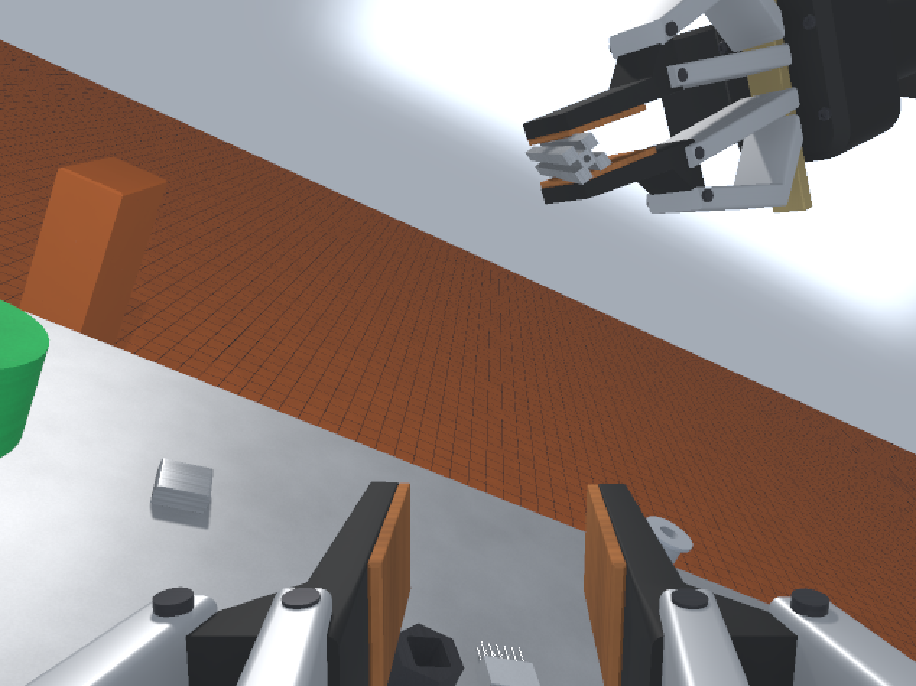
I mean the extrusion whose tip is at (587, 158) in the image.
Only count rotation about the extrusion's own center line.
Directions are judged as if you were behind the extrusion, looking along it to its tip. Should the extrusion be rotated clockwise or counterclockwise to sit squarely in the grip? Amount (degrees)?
Counterclockwise, 19°
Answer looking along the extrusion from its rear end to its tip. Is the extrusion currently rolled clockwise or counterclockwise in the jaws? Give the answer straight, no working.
Clockwise
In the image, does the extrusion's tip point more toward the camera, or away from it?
Toward
